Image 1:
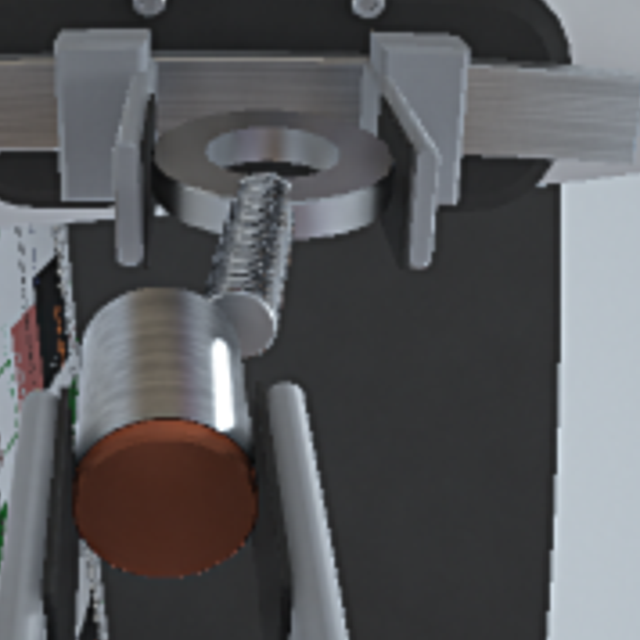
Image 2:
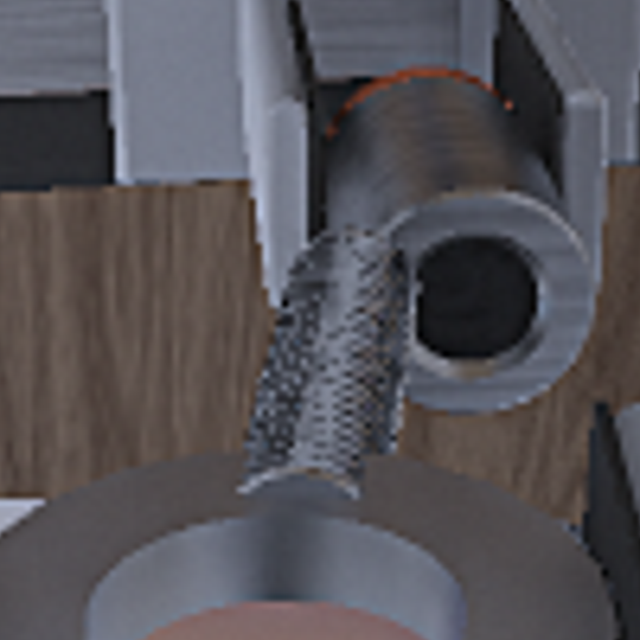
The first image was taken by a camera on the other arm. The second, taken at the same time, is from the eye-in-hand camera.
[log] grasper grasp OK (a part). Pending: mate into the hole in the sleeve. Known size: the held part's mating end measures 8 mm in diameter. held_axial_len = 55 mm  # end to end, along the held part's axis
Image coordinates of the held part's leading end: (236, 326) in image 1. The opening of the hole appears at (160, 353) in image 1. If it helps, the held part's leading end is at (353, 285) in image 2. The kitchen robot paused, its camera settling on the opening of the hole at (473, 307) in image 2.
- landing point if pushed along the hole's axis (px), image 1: (237, 331)
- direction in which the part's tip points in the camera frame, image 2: [0.09, -0.56, 0.82]
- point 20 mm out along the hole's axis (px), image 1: (157, 258)
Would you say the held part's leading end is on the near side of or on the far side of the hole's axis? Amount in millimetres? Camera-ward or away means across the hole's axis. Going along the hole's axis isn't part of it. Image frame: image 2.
near side, 4.2 mm
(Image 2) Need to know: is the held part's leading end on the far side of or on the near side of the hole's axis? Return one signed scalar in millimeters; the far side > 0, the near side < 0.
-4.2
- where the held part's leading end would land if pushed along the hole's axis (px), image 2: (351, 278)
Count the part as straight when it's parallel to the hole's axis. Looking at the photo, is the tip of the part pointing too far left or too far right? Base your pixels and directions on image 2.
It's pointing too far right.
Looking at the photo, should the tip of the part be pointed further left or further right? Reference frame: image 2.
It should be pointed further left.
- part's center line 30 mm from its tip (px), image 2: (299, 546)
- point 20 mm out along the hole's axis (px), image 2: (528, 464)
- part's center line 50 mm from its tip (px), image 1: (279, 138)
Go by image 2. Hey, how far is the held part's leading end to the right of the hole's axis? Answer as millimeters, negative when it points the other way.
-6.6
